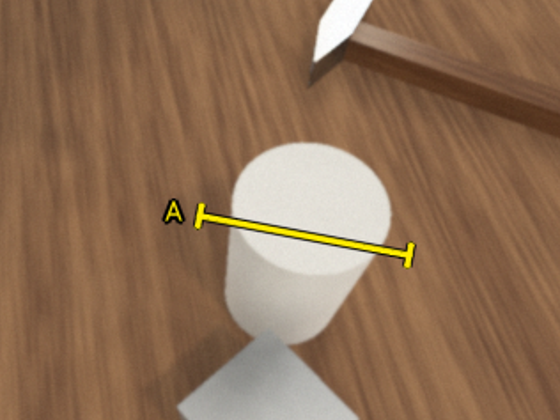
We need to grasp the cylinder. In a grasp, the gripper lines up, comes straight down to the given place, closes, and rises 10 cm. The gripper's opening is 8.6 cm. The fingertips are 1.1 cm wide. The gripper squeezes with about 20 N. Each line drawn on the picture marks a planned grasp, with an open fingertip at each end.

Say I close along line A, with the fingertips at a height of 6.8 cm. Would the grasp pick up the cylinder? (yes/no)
yes
